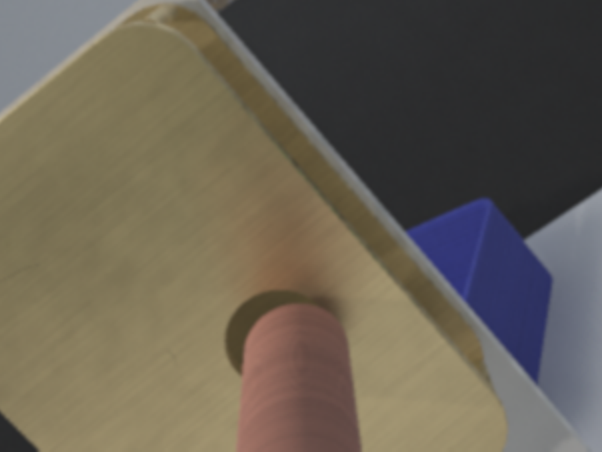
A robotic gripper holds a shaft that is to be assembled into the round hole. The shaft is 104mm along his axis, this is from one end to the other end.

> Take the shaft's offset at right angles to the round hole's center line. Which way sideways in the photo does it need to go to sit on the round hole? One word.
left
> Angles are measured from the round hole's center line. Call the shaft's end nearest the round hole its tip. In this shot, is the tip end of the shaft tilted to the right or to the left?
It's tilted to the left.
